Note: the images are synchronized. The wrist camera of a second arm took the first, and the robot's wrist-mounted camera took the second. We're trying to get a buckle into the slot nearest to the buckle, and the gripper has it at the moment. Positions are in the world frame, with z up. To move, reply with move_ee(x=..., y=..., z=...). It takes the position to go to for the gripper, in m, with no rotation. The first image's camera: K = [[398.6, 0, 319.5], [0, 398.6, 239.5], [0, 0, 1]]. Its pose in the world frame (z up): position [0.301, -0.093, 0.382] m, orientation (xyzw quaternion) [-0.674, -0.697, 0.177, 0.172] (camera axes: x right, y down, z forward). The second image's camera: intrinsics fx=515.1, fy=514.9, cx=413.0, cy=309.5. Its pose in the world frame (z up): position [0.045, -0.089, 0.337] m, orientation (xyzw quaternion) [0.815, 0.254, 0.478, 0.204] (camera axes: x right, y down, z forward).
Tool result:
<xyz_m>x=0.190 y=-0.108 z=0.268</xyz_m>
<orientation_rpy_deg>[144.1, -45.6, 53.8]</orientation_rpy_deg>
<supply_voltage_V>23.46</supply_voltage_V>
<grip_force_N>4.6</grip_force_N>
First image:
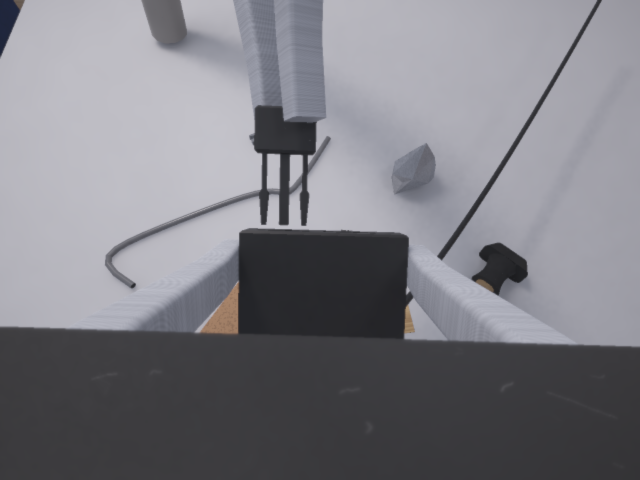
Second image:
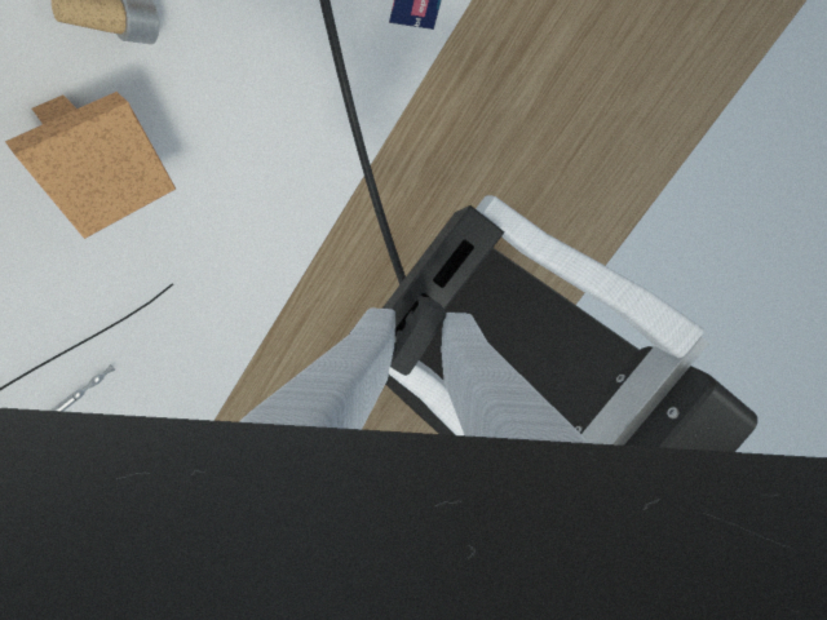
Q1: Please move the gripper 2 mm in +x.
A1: move_ee(x=0.192, y=-0.108, z=0.268)

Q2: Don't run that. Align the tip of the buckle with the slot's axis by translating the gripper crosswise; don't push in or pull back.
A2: move_ee(x=0.190, y=-0.108, z=0.268)

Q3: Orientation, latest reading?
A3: [144.1, -45.6, 53.8]
